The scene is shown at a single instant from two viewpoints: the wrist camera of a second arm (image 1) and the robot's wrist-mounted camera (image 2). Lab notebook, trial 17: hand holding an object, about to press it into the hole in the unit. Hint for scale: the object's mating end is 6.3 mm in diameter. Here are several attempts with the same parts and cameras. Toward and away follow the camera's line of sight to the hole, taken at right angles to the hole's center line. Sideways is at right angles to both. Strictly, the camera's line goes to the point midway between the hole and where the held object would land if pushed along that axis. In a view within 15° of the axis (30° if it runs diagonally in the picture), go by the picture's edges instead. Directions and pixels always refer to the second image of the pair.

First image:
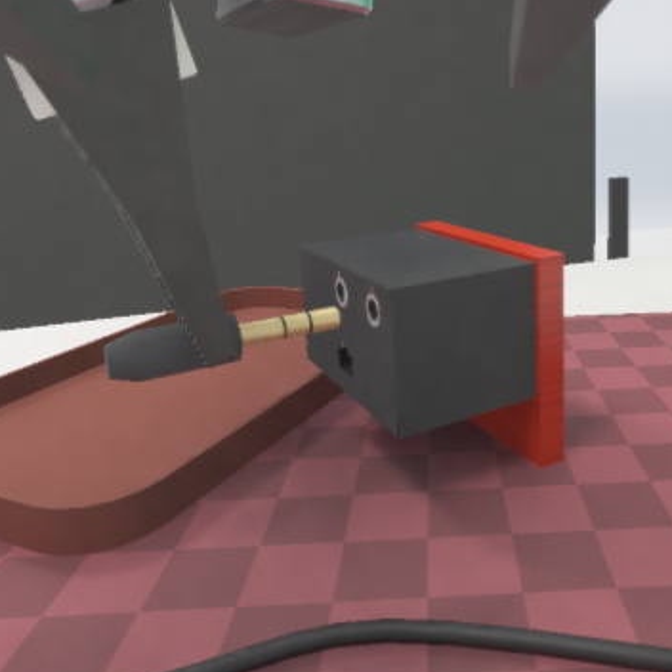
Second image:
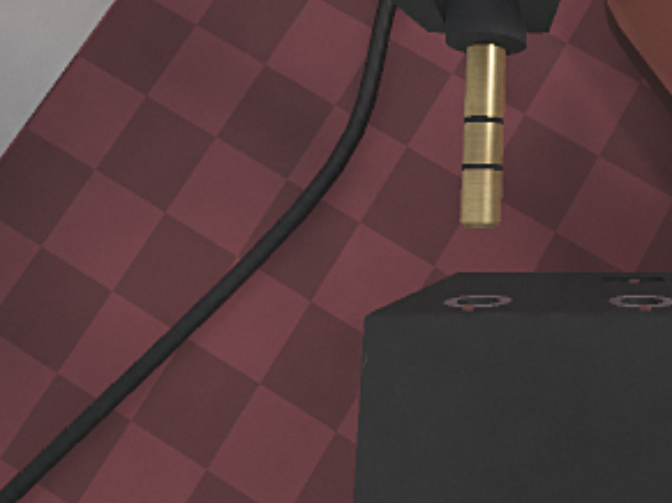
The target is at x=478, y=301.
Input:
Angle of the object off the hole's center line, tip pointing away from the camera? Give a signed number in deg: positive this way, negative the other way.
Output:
0
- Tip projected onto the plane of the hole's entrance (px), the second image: x=478, y=301

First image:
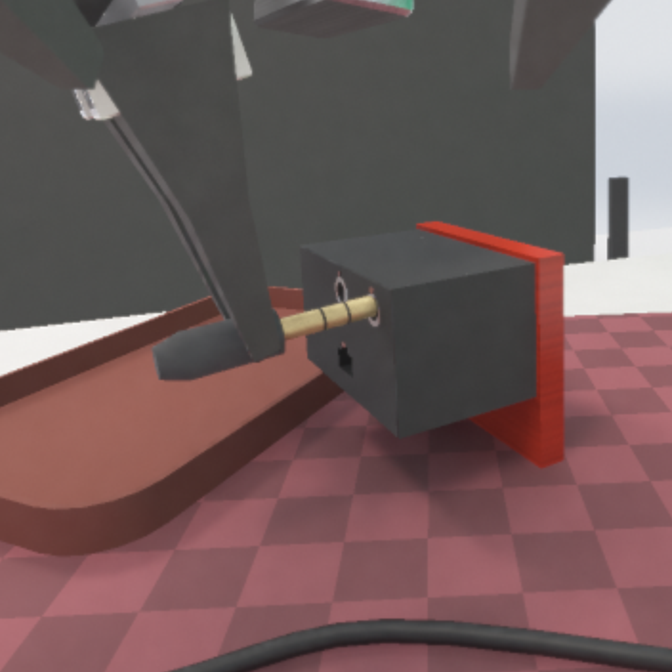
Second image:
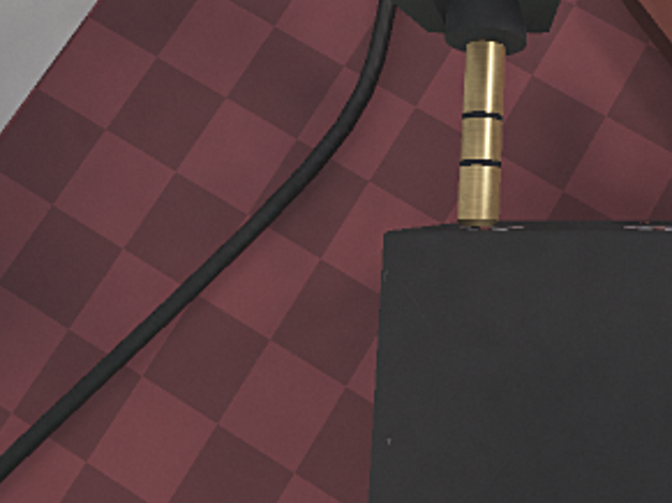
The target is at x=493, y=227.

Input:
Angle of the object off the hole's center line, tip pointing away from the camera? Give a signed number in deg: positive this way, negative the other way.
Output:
-4
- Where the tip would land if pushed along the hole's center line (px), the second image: x=477, y=228

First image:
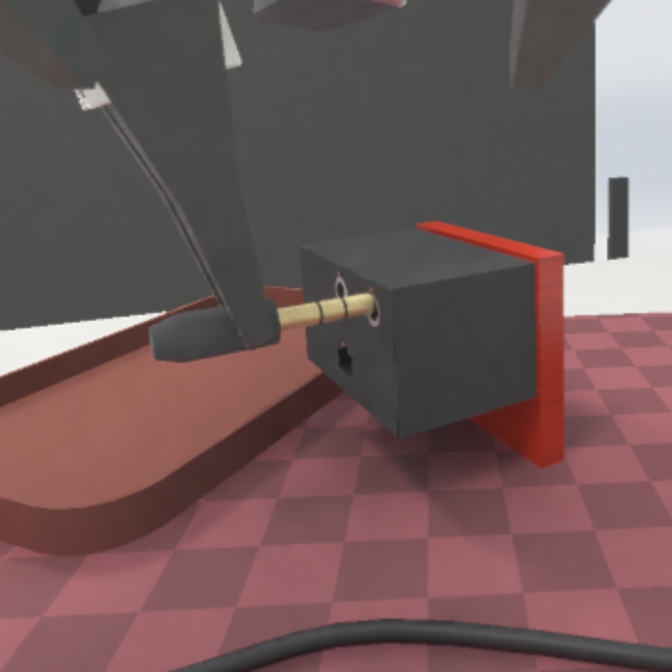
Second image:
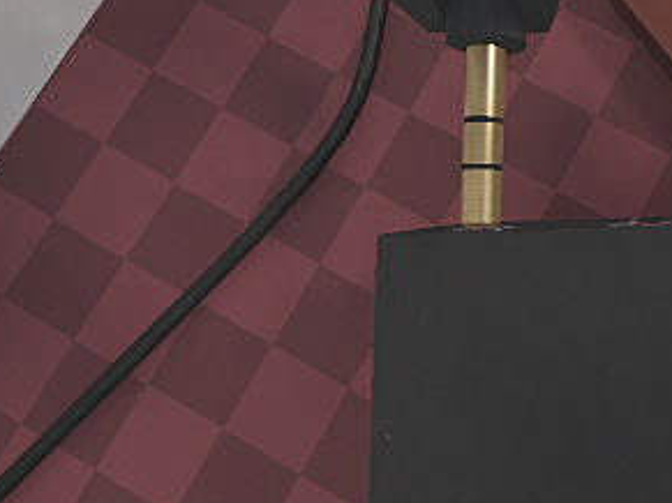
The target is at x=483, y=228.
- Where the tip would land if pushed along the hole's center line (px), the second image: x=480, y=229

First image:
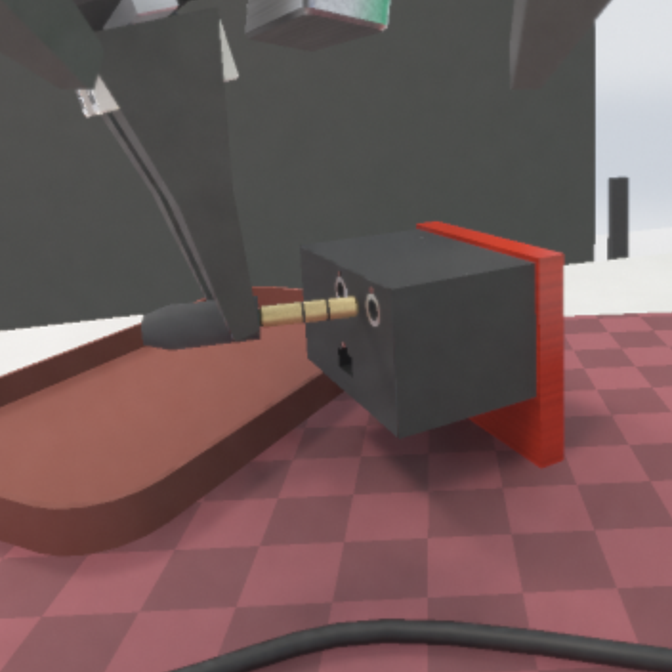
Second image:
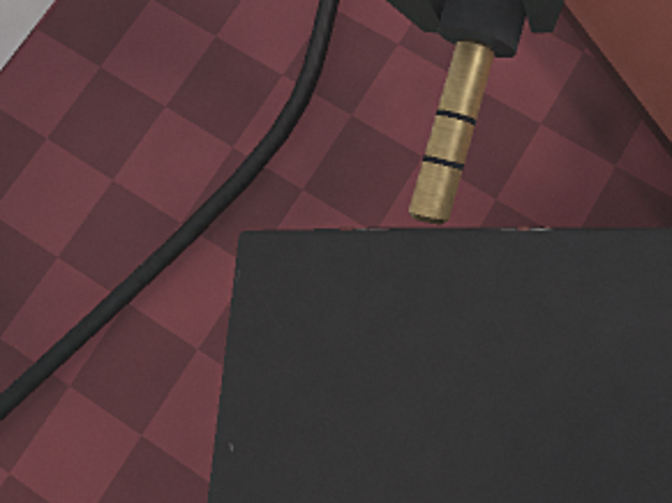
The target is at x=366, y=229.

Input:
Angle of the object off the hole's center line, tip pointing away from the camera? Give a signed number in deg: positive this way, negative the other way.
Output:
5
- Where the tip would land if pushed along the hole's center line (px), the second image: x=426, y=229
